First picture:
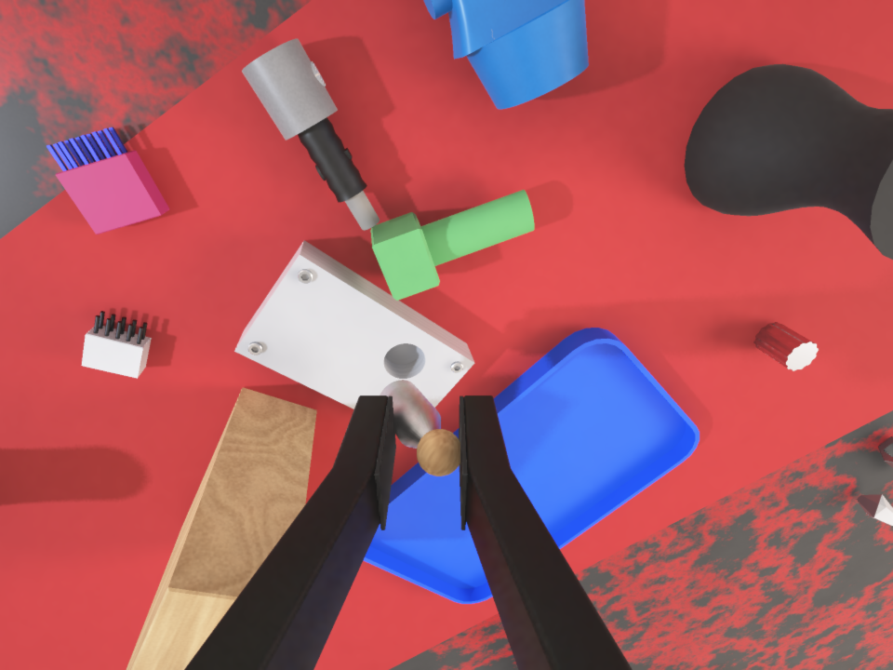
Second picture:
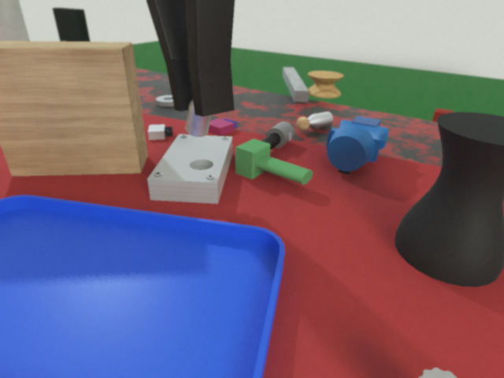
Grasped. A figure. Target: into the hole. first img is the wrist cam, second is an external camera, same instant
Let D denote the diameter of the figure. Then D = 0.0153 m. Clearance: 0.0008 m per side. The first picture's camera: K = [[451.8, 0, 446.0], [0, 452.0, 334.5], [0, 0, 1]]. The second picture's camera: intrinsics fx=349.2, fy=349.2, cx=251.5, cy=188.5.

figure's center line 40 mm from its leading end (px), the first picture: [449, 465]
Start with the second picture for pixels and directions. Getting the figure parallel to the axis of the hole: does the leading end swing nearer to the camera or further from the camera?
nearer
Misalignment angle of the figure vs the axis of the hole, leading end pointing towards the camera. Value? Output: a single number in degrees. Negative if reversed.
-14
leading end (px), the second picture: [196, 130]
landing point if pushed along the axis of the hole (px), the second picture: [198, 162]
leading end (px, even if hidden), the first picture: [397, 398]
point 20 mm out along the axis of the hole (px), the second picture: [200, 138]
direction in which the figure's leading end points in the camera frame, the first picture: [-0.46, -0.37, 0.81]
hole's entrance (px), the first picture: [404, 361]
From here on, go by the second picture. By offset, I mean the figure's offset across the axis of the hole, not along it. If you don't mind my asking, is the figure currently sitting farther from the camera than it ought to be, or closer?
farther
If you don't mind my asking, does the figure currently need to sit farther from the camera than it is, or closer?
closer
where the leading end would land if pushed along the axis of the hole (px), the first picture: [393, 362]
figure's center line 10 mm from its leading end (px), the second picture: [198, 118]
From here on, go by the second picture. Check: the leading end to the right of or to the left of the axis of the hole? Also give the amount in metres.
left, 0.002 m
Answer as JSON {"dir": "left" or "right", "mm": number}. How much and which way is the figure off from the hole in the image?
{"dir": "left", "mm": 2}
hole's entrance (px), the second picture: [201, 164]
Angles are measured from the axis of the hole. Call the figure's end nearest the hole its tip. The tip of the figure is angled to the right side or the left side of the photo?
It is angled to the left side.
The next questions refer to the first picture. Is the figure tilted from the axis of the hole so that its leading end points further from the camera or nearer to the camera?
further
